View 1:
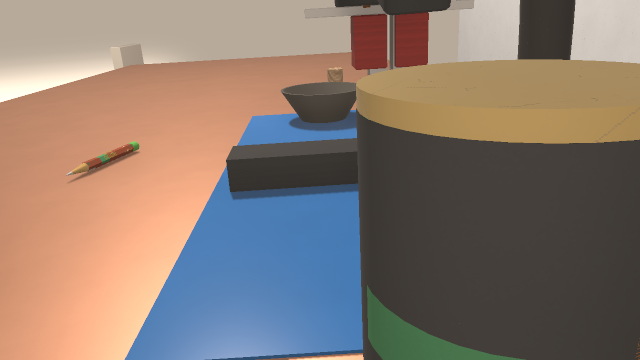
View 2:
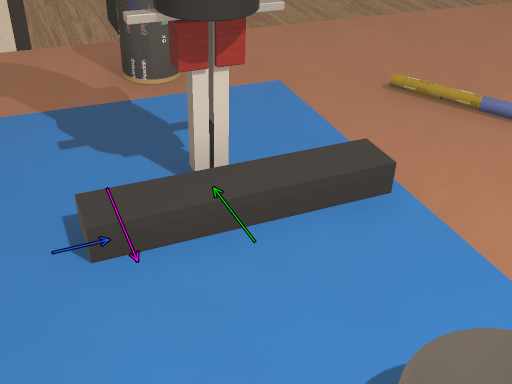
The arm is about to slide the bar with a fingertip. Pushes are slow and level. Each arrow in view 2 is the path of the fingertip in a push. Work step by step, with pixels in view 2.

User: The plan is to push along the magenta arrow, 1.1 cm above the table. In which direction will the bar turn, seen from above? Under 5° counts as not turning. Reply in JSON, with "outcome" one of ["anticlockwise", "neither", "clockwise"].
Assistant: Center of mass: [244, 193]
Path: [107, 188] to [137, 260]
Looking along the push, its line passes 9.3 cm right of the center of mass.
Pushing on the right turns it counterclockwise.
Answer: {"outcome": "anticlockwise"}
